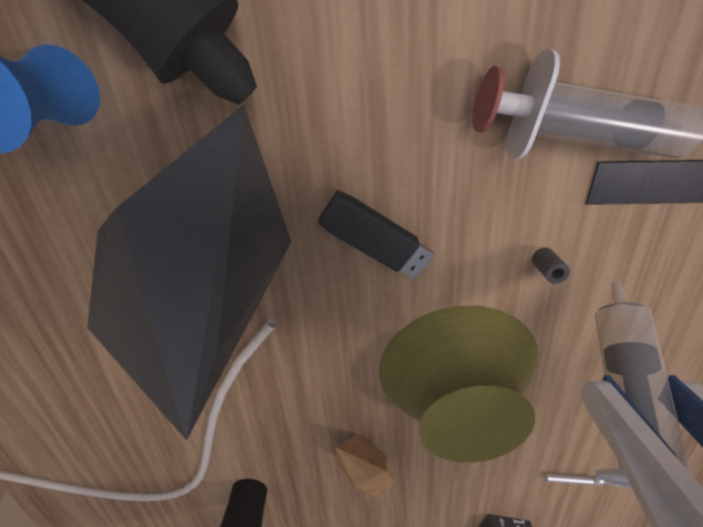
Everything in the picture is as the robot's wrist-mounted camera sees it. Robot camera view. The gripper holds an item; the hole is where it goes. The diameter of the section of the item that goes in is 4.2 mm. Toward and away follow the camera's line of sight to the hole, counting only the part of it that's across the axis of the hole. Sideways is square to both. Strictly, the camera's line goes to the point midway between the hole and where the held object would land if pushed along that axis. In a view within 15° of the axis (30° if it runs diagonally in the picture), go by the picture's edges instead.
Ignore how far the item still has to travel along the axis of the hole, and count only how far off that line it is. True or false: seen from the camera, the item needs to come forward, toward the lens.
True
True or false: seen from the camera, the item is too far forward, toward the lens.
False
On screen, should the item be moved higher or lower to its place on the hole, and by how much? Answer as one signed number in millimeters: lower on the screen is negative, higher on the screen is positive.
-12 mm
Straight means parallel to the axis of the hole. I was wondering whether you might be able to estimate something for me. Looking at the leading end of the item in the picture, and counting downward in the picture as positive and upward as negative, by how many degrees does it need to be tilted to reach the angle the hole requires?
+28.2°
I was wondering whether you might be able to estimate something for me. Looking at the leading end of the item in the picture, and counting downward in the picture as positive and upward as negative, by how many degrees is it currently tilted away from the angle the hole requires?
-28.2°
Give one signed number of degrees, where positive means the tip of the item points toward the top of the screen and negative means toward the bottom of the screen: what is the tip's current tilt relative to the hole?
28.2
